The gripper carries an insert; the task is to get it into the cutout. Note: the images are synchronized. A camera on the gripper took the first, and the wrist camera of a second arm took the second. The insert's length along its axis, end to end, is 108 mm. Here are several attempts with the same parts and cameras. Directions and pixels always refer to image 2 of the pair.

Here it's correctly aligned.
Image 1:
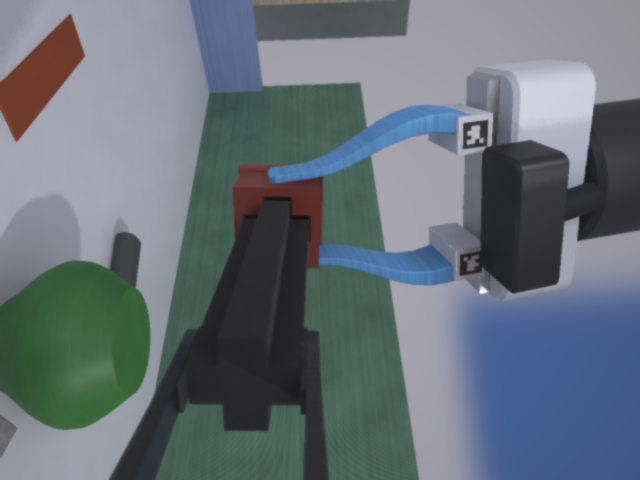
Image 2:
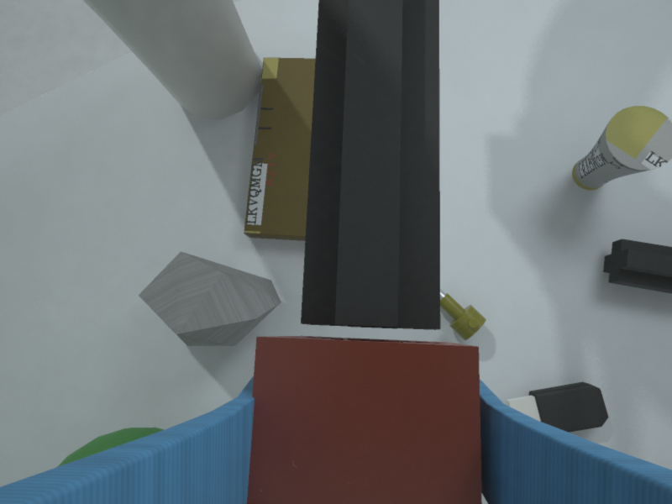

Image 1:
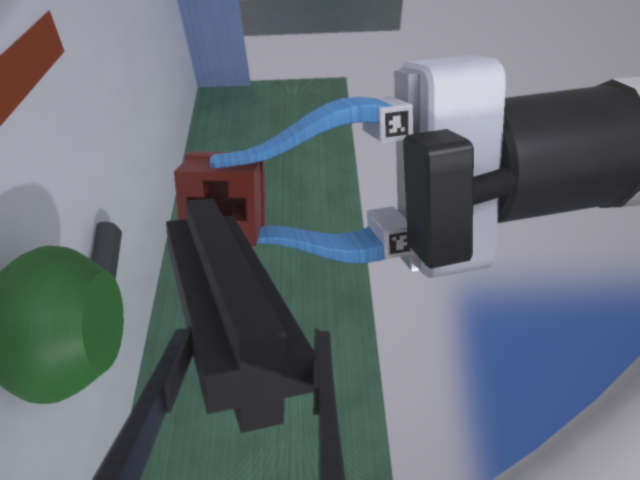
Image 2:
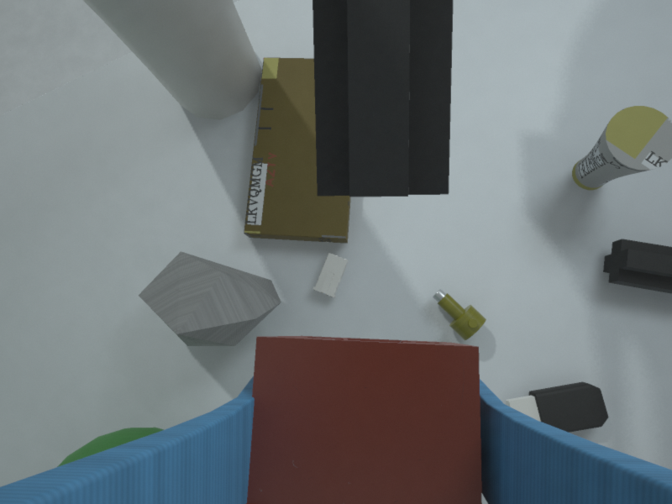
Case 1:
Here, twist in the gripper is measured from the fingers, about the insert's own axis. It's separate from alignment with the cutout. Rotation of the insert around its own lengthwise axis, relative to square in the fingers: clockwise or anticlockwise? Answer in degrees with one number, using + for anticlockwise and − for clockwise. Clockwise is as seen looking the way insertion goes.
-2
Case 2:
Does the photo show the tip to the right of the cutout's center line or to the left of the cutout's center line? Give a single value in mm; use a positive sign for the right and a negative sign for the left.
2
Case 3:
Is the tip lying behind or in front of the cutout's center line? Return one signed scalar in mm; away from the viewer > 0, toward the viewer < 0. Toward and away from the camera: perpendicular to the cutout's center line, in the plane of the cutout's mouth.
0
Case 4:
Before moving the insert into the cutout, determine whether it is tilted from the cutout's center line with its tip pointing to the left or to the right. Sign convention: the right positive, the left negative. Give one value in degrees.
2

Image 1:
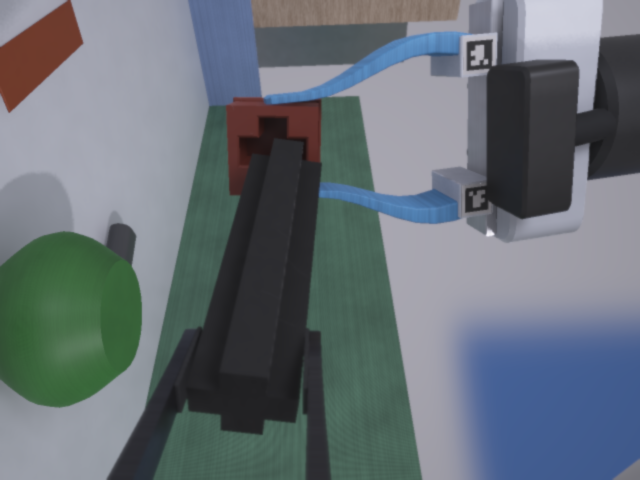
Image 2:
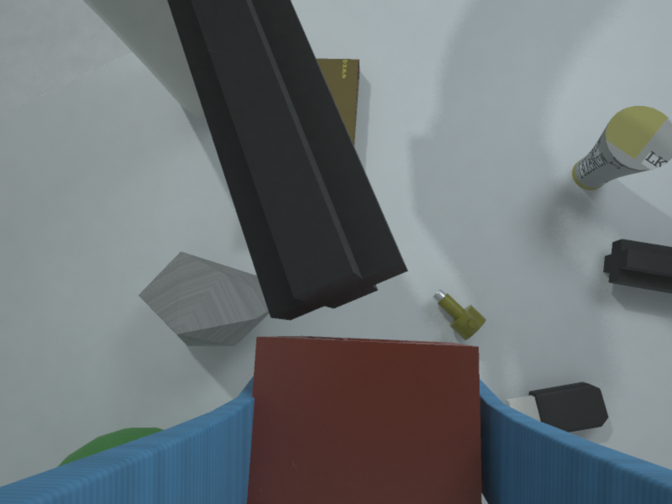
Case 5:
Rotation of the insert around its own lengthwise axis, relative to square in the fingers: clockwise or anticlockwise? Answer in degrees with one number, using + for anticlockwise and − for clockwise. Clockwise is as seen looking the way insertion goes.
-6
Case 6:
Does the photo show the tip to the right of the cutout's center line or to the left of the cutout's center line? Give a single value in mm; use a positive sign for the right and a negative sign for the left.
-6
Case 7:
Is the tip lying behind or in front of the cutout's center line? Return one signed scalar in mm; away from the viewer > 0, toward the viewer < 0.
-6
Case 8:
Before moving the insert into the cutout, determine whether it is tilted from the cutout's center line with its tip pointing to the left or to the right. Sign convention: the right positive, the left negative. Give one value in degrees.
23

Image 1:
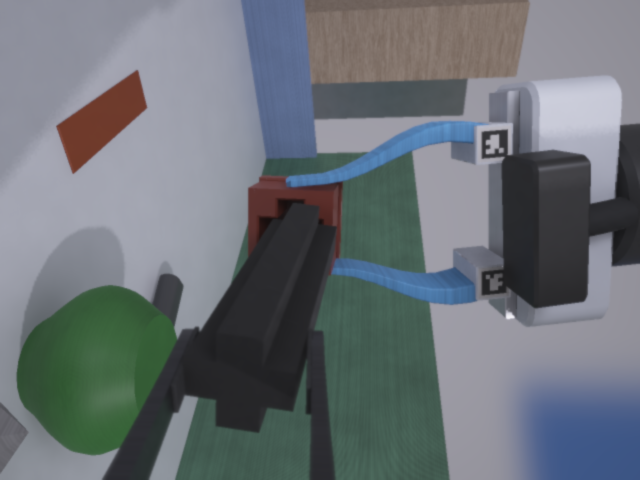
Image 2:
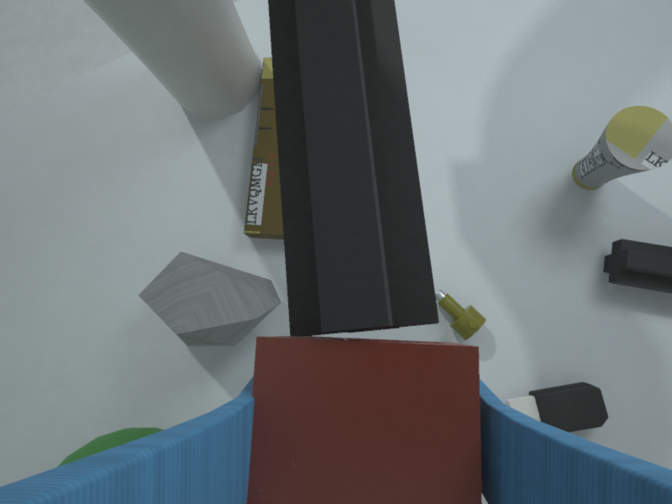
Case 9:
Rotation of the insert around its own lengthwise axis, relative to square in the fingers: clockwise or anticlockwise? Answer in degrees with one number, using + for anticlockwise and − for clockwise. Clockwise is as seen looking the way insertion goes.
-4
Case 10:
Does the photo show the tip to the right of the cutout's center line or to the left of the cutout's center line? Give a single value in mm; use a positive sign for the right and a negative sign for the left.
-1
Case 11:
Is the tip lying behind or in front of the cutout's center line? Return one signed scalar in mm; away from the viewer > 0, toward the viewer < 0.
-7
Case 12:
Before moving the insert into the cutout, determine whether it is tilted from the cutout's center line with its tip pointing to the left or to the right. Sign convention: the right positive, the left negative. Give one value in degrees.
8
